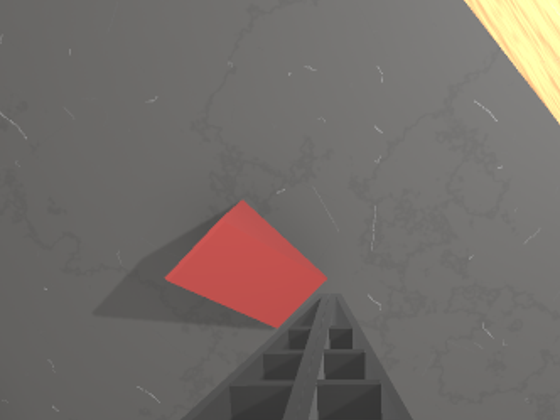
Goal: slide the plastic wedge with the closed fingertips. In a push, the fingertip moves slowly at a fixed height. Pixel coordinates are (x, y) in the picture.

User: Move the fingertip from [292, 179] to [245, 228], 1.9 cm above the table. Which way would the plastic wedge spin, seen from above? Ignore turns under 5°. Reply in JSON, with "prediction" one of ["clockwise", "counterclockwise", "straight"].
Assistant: {"prediction": "counterclockwise"}
